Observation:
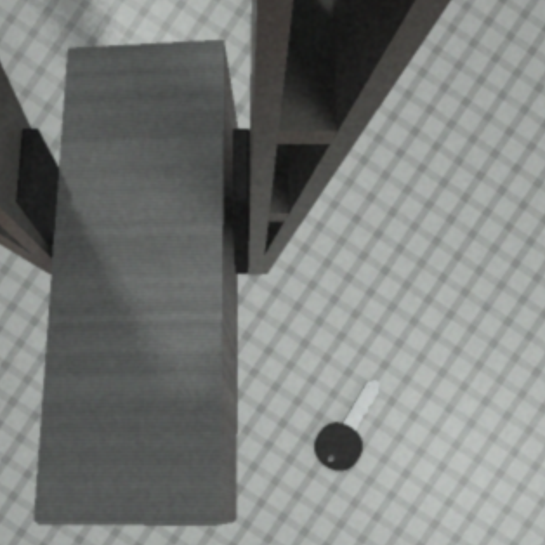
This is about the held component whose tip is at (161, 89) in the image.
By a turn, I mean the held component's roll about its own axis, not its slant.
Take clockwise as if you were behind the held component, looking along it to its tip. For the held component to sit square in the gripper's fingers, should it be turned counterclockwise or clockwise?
clockwise
